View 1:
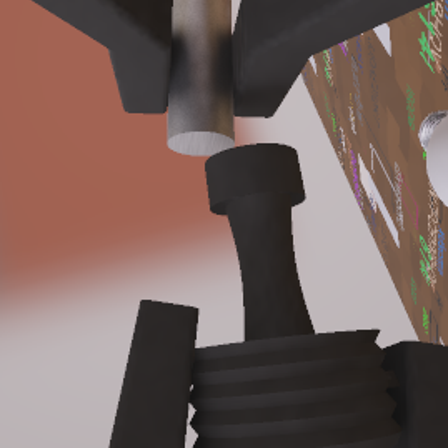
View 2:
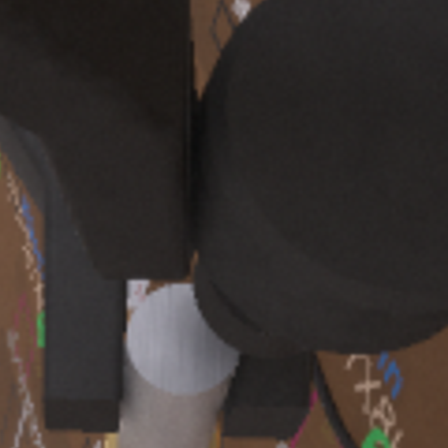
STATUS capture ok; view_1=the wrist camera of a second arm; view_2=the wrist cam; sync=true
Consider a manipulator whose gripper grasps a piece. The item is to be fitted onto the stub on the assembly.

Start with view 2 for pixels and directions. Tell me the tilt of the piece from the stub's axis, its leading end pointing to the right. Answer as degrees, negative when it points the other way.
-7.5
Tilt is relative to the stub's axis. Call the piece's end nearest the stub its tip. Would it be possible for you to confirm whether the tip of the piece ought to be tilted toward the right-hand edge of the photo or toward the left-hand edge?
It ought to be tilted toward the right-hand edge.
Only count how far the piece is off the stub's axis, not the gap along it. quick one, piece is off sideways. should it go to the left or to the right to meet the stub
to the left
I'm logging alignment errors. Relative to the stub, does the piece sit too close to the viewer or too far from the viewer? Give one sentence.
It sits too far from the viewer.
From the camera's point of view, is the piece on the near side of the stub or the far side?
The far side.
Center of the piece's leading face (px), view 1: (250,158)
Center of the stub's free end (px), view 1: (200,144)
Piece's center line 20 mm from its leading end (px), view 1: (267,264)
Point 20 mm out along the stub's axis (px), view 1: (200,242)
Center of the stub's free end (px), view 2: (184,337)
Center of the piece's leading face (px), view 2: (266,285)
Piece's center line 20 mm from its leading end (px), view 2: (310,230)
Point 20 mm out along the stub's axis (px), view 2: (196,281)
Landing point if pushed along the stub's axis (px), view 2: (262,298)
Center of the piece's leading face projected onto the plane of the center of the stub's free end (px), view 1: (249,135)
